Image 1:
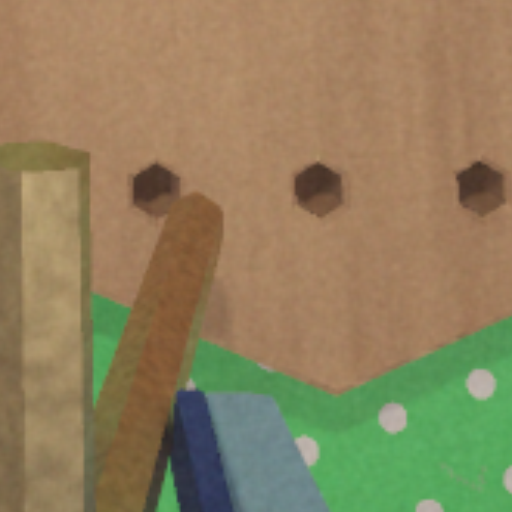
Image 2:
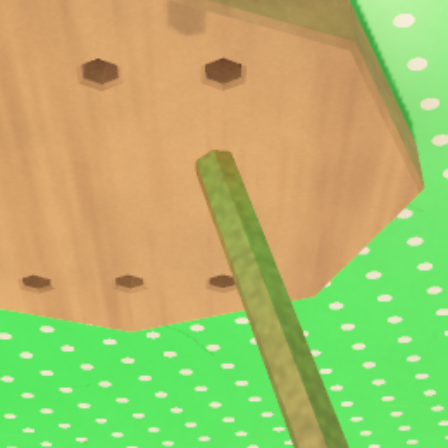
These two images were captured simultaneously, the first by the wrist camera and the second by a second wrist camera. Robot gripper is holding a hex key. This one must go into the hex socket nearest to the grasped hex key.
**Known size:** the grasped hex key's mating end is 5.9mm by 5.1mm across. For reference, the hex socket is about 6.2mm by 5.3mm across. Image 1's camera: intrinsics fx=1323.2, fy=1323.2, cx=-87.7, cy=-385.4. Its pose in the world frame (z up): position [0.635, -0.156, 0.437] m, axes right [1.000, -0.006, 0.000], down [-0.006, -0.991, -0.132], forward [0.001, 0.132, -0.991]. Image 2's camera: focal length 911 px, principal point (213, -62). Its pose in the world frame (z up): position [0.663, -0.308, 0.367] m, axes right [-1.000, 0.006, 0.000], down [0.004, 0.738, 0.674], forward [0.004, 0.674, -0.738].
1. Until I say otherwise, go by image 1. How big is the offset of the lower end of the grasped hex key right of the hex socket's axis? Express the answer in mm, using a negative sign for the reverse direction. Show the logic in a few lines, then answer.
Leading end at (197, 219), hex socket at (157, 192)
Gap along the axis ≈ 14.0 mm
Pushed straight in, it lands at (171, 179)
Its miss has a component of 13.8 px right
Scale that way ≈ 8.83 px/mm
Offset = 13.8 / 8.83 = 1.6 mm
Answer: 1.6
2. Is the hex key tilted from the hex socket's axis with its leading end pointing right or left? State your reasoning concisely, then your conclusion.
Leading end at (197, 219)
50 mm back along its center line: (122, 460)
If it were straight, that would be at (361, 464)
The difference has a component of 230.1 px left
At about 15.12 px/mm, that's 230.1 / 15.12 = 15.2 mm
Its tail end leans asin(15.2 / 50) = 18° that way, so its leading end points right
Answer: right
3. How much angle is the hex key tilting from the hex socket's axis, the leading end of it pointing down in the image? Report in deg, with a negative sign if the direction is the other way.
-1
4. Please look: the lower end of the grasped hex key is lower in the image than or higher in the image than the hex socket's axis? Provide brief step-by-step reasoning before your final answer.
Leading end at (197, 219), hex socket at (157, 192)
Gap along the axis ≈ 14.0 mm
Pushed straight in, it lands at (171, 179)
Its miss has a component of 13.3 px up in the image
Scale that way ≈ 9.26 px/mm
Offset = 13.3 / 9.26 = 1.4 mm
Answer: higher
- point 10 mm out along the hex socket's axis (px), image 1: (175, 221)
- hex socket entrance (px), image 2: (223, 74)
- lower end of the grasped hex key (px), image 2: (212, 160)
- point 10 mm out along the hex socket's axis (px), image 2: (223, 130)
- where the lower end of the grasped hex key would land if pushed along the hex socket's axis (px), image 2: (212, 80)
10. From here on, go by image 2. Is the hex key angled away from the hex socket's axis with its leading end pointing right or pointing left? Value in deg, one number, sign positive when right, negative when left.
-18
